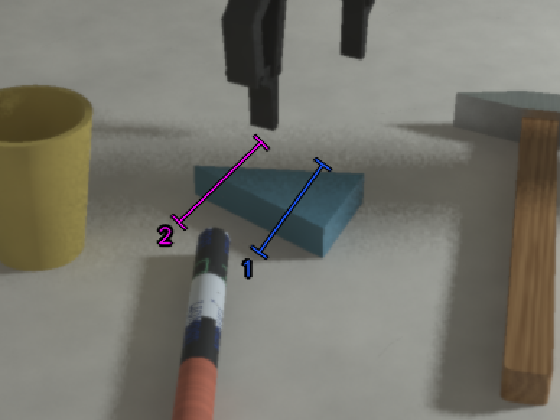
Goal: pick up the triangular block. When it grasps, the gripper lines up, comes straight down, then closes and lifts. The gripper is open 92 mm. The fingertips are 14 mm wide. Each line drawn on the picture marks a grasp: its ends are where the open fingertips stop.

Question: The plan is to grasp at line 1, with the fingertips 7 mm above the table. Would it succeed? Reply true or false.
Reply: true
